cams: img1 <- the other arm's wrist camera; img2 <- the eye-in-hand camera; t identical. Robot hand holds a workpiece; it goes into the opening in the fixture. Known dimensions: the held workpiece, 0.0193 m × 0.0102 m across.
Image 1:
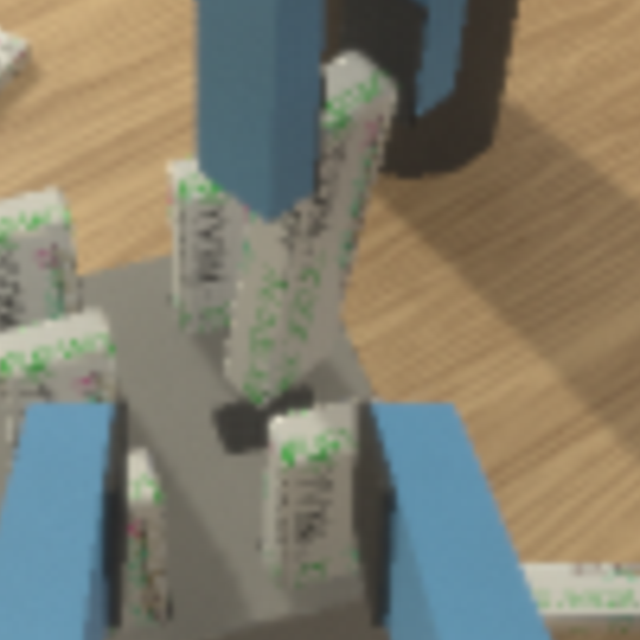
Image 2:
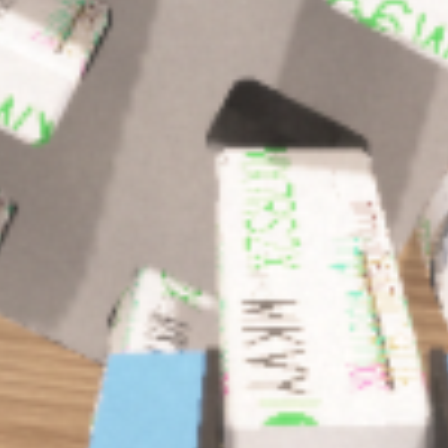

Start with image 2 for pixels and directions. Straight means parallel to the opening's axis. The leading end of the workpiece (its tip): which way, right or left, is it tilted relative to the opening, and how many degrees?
Left, 2°
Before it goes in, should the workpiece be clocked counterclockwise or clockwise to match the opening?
clockwise
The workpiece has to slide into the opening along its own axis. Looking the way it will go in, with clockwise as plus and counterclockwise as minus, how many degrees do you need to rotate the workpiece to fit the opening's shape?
+28°
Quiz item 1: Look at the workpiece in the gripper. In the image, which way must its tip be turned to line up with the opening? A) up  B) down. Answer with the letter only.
B
